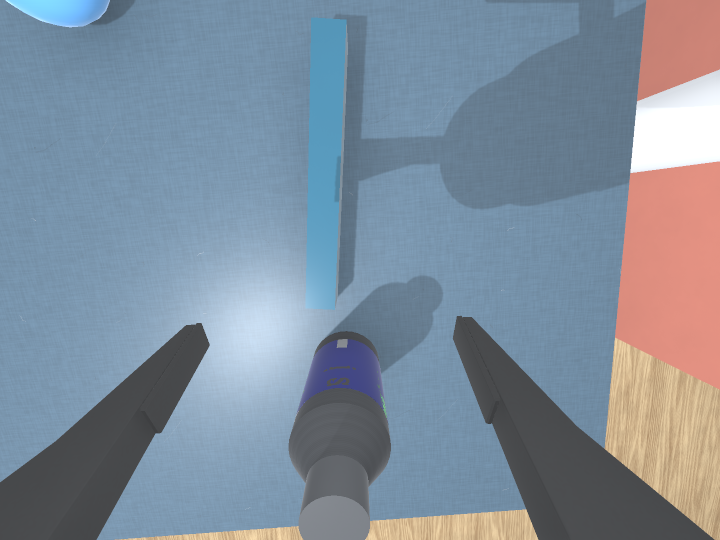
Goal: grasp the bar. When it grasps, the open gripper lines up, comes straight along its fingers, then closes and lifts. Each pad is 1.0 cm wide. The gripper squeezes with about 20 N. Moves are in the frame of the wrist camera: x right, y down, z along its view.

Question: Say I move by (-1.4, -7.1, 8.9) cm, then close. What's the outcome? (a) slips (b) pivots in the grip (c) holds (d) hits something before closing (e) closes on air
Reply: c

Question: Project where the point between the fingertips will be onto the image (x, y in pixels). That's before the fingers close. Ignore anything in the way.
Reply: (321, 188)
